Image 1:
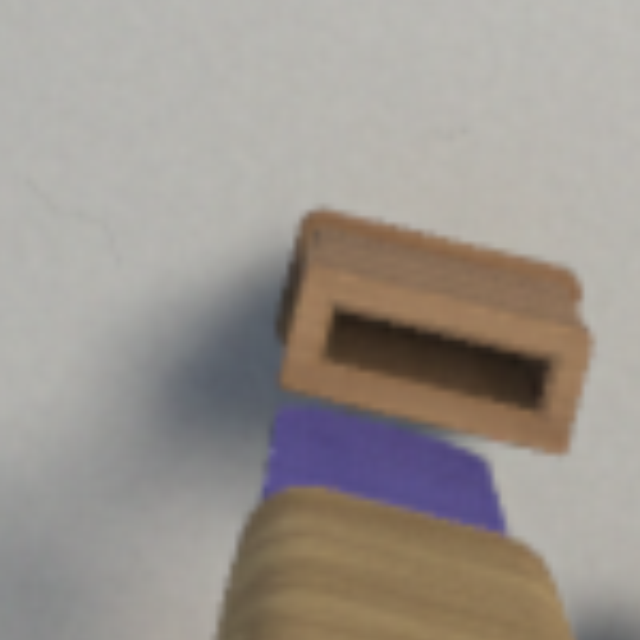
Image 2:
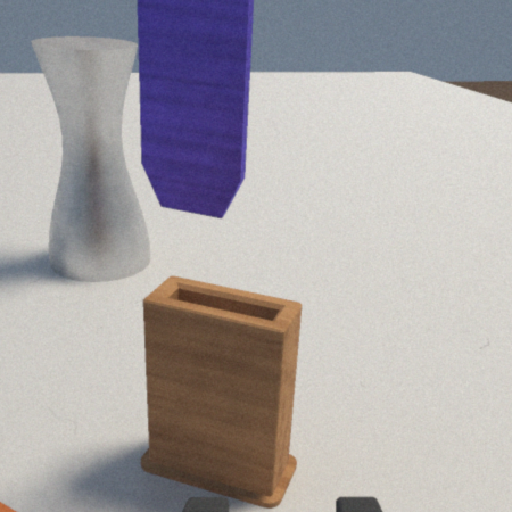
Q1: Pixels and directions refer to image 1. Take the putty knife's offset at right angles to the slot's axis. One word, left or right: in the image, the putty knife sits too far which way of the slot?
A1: left
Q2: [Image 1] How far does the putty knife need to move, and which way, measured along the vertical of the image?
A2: 3 mm toward the top
